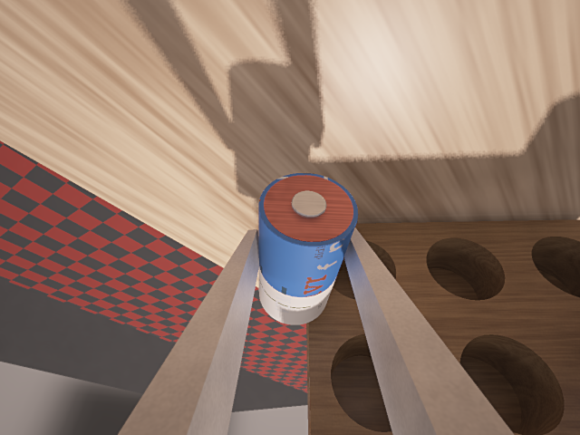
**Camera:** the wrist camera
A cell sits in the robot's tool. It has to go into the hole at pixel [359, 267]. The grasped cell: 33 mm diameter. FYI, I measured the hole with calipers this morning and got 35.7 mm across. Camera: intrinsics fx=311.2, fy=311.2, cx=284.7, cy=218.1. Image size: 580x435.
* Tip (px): [293, 291]
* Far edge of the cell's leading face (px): [297, 262]
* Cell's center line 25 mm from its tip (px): [298, 263]
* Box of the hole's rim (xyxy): [324, 239, 396, 300]
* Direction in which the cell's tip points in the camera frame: [-0.06, 0.65, 0.76]
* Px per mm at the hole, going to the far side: 1.7
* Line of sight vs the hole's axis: 32 degrees
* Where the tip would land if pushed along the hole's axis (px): [293, 293]
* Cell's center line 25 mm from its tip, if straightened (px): [290, 263]

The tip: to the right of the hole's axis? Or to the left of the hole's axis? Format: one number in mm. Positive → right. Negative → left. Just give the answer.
-31.2

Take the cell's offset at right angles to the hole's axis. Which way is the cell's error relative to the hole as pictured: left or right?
Left

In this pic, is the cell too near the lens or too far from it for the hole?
Too near

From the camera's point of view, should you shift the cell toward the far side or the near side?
The far side

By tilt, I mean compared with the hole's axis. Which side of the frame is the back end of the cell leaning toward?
Right

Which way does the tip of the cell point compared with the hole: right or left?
Left
